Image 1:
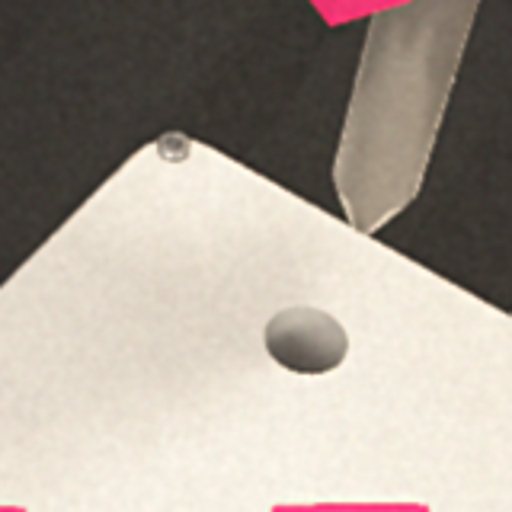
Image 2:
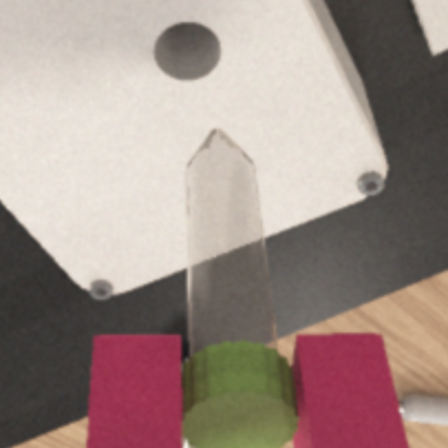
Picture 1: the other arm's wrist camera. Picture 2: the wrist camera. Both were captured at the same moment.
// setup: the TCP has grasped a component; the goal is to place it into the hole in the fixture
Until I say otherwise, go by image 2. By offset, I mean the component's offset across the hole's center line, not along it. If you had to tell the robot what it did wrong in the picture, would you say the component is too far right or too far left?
I'd say it's too far right.
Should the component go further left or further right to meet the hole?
left
